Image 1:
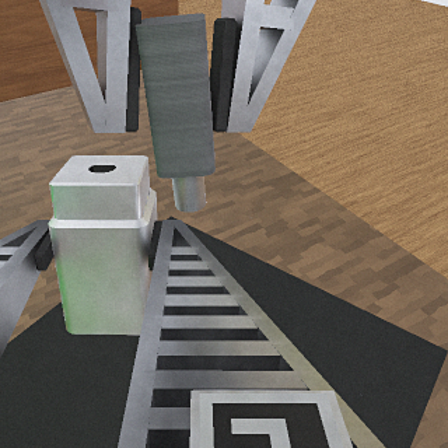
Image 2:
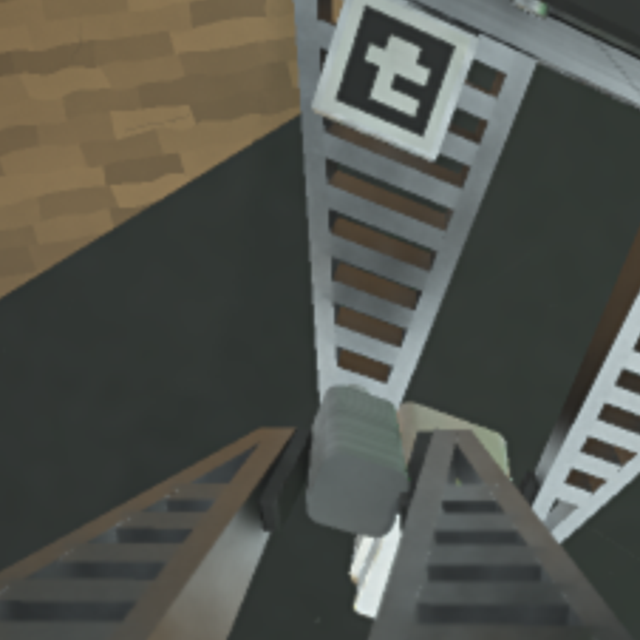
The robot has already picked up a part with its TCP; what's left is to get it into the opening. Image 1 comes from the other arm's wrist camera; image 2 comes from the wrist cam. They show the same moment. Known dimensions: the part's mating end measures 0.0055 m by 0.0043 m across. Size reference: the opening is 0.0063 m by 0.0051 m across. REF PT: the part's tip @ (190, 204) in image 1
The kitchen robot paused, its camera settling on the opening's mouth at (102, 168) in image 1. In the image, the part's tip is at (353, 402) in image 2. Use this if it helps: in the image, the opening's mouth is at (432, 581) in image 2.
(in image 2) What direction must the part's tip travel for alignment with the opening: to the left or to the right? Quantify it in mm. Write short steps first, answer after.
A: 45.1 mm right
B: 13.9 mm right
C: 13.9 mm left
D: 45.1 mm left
Leading end at (353, 402), opening at (432, 581)
Gap along the axis ≈ 2.0 mm
Pushed straight in, it lands at (354, 397)
Its miss has a component of 95.9 px to the left
Scale that way ≈ 6.89 px/mm
Offset = 95.9 / 6.89 = 13.9 mm
=> B
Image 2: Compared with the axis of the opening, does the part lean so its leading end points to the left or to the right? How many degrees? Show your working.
Leading end at (353, 402)
30 mm back along its center line: (358, 496)
If it were straight, that would be at (327, 511)
The difference has a component of 29.5 px to the right
At about 9.56 px/mm, that's 29.5 / 9.56 = 3.1 mm
Its rear end leans asin(3.1 / 30) = 6° that way, so its leading end points to the left
=> 6° left
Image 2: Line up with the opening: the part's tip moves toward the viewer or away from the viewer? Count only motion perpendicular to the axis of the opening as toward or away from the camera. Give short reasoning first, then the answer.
Image 2: leading end at (353, 402), opening at (432, 581)
Image 1: leading end at (190, 204), opening at (102, 168)
Let g be the gap along the axis, d the offset away from image 2's camera, and s the offset to the right in image 2
s ≈ -13.9 mm
In image 2 it looks -24.1 mm out along the axis: 0.56 g + 0.83 d + 0.07 s = -24.1
In image 1 it looks -7.5 mm out along the axis: 0.95 g + 0.33 d - 0.01 s = -7.5
Solving: g = 2.1 mm, d = -29.3 mm
=> Away
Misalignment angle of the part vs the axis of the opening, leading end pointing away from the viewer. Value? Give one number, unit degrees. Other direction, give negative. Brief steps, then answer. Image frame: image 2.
If it were straight, the part would be seen about 23° from end-on
It's seen about 19° from end-on
Its rear end leans 23 - 19 = 4° toward the viewer, so its leading end points away from the viewer
=> 4
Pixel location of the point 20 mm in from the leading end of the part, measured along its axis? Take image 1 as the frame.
(178, 90)
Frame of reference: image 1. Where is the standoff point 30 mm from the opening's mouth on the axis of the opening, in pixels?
(87, 24)
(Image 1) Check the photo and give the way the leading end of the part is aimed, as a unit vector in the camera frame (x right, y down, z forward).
[0.09, 0.85, 0.53]
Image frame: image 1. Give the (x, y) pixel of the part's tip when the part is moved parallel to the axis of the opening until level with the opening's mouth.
(190, 215)
